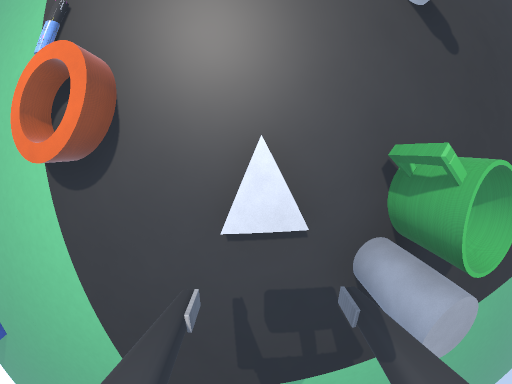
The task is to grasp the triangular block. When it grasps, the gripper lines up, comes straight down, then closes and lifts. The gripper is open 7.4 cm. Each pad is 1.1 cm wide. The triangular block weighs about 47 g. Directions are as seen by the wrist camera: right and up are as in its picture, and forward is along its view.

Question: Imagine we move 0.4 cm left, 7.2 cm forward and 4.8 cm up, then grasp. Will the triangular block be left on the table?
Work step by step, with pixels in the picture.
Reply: Open fingertips: (214, 200) and (307, 200)
Their height above the table: 1.5 cm
Way in: clear.
The fingers overlap it by 0.5 cm from their tips.
Width at the pads: 5.1 cm
Once gripped, the pads press on it about 25° from head-on.
Weight: about 47 g
Center of mass: (263, 199), 0.0 cm horizontally from the middle of where it's gripped
The pads can hold that.
Answer: No

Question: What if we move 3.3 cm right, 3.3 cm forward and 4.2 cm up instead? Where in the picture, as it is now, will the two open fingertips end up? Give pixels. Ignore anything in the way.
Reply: (261, 213) and (371, 211)

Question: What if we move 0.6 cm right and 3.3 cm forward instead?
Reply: (220, 276) and (331, 274)
